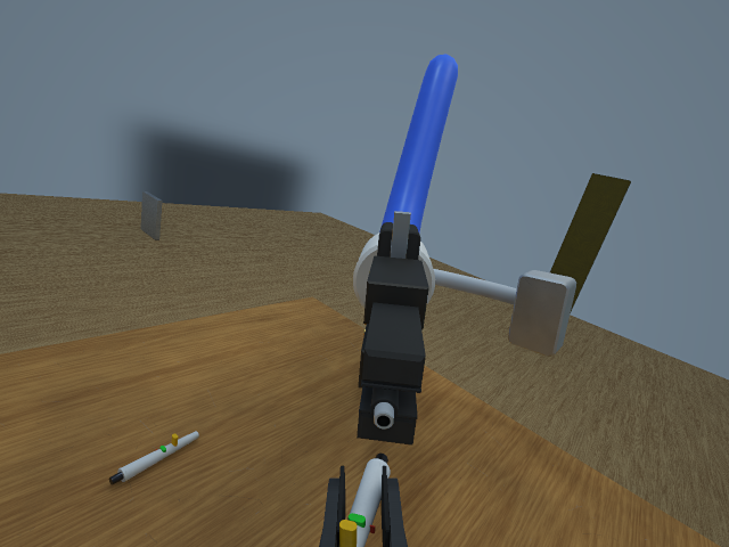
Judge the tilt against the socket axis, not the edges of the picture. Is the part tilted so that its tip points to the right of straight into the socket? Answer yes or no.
yes

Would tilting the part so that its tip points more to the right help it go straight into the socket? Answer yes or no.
no

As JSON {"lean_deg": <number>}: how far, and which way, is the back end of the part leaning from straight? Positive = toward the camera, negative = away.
{"lean_deg": 5}
